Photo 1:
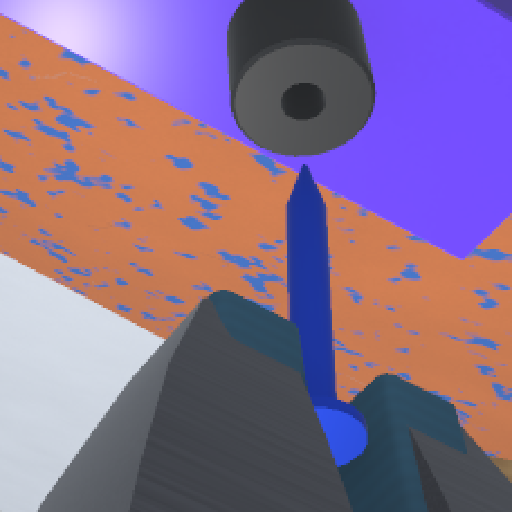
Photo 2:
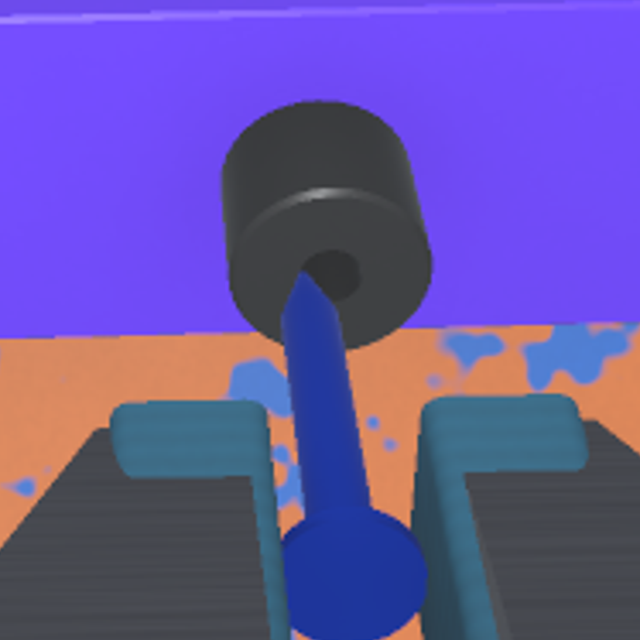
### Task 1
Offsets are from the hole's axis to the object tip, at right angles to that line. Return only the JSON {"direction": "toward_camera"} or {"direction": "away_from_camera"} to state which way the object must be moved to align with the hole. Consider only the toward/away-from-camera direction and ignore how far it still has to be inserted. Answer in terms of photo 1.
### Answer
{"direction": "toward_camera"}

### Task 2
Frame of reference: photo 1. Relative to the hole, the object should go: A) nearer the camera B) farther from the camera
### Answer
A

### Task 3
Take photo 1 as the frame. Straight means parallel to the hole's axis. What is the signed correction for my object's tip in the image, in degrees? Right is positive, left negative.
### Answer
-4°

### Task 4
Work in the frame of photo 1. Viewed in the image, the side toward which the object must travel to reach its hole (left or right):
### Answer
Right

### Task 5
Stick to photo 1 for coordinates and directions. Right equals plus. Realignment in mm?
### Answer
1 mm

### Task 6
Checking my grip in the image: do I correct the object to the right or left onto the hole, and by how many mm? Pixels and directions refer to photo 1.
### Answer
Right, 1 mm

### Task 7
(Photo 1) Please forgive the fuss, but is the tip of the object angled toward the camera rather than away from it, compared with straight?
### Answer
Yes

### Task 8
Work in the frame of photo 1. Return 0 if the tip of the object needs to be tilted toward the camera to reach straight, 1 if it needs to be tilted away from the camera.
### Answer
1

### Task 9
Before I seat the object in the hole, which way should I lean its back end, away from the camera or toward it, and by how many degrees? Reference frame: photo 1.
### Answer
Toward the camera, by 5 degrees.
